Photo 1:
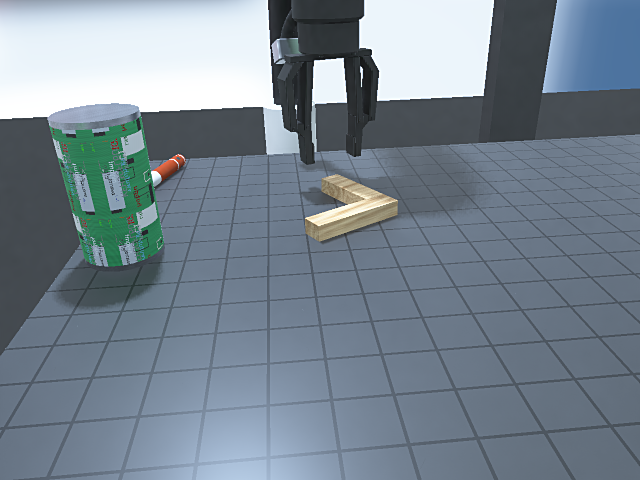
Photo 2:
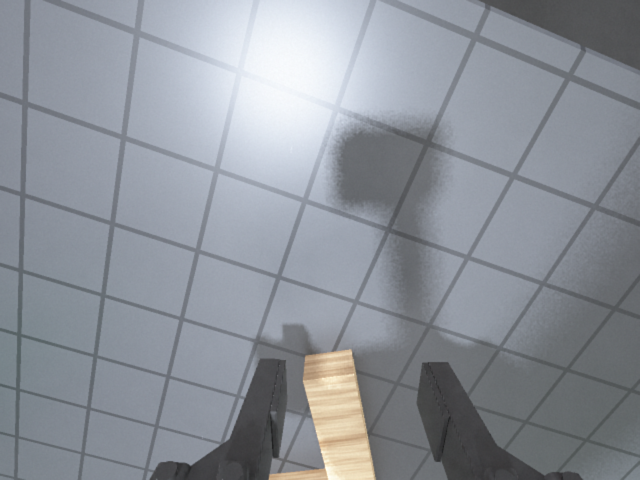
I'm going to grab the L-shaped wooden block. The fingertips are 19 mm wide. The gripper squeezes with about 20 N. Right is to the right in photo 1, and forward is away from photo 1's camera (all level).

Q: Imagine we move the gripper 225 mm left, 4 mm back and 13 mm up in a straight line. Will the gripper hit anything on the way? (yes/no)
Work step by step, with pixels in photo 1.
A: Path of the gripper's tip: (330, 158) to (125, 153)
Height above the table: 31 mm to 44 mm
Nothing is in the way.
Answer: no
